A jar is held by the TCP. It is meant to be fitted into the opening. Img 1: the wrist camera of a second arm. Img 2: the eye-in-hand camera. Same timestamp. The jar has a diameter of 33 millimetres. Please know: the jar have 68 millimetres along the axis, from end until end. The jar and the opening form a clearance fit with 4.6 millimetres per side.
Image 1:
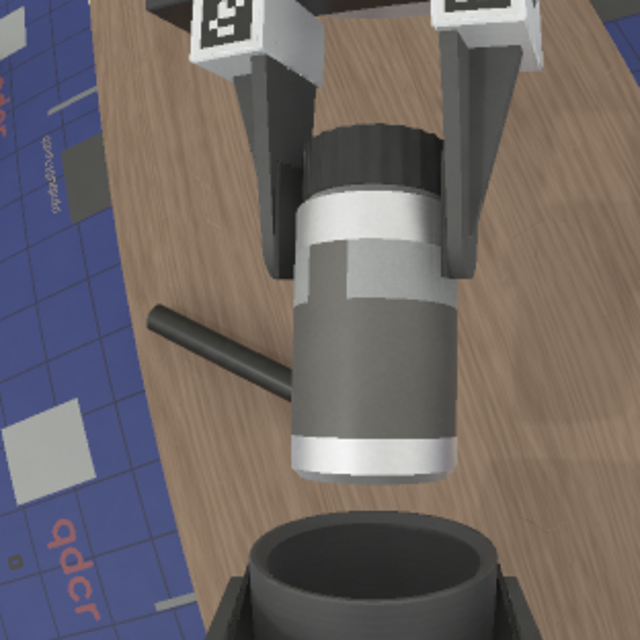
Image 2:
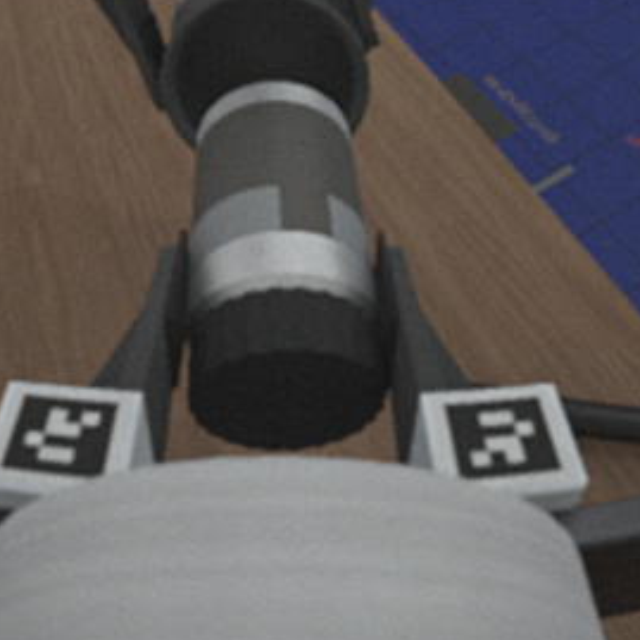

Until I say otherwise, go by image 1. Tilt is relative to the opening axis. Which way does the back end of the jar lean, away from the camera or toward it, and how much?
Away from the camera, 10 degrees.
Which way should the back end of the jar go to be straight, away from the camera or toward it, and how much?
Toward the camera, 10 degrees.
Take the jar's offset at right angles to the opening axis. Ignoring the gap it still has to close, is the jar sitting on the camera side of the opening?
No
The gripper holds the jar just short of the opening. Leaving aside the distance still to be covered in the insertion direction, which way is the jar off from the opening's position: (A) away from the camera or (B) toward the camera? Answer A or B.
A
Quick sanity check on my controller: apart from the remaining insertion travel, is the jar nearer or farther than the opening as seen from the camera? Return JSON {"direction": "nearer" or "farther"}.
{"direction": "farther"}
